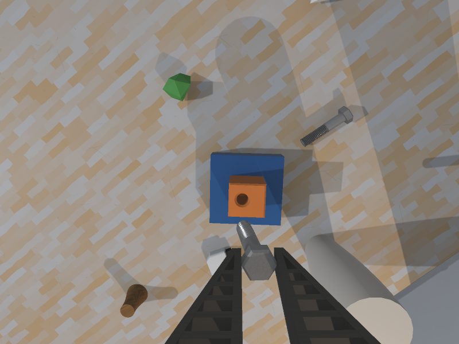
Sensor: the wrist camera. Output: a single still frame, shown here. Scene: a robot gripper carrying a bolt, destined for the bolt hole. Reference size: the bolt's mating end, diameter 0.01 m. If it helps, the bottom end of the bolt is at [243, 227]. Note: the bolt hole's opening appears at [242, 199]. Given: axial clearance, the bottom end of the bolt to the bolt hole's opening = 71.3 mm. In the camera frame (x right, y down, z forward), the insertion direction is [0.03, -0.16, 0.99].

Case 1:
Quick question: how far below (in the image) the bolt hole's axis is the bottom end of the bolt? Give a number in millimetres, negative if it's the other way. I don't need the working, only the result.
0

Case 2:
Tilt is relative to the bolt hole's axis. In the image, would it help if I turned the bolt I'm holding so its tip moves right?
Yes
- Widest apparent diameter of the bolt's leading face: 15 px
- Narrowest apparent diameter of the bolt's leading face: 14 px
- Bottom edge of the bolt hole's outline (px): [242, 205]
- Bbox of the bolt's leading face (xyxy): [236, 220, 250, 234]
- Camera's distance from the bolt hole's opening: 27.2 cm
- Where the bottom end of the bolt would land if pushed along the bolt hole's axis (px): [242, 199]
